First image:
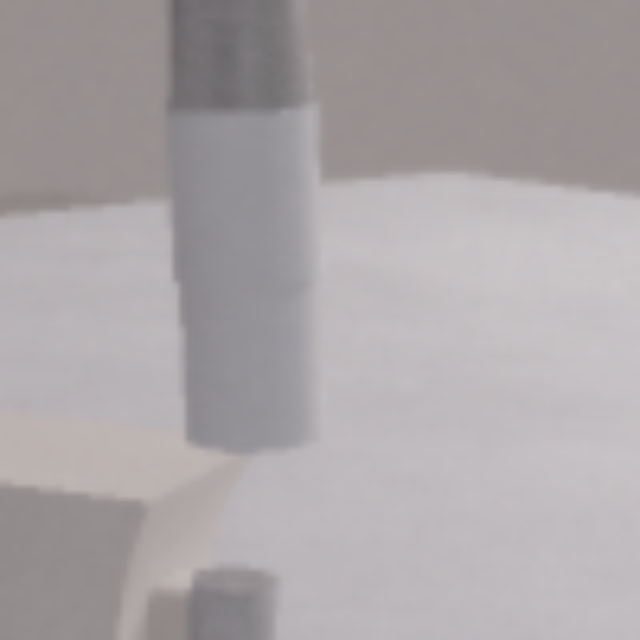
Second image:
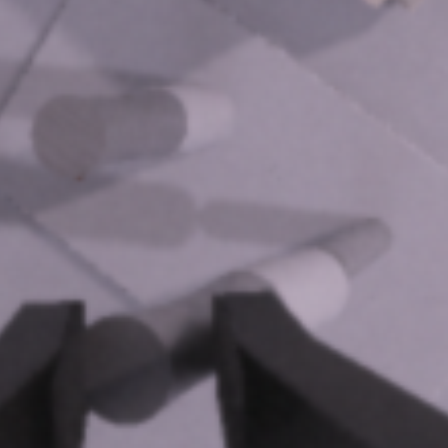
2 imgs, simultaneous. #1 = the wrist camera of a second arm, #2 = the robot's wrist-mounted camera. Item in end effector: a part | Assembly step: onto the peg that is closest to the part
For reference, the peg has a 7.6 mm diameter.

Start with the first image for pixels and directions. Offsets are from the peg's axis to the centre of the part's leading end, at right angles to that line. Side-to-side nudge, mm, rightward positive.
-1.3 mm
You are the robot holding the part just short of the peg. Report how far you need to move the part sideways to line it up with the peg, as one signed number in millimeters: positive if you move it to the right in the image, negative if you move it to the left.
-1.3 mm
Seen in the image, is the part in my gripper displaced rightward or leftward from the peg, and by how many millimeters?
Rightward, 1.3 mm
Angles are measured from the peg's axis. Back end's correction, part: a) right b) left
a
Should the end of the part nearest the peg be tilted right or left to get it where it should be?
left
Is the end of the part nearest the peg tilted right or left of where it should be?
right
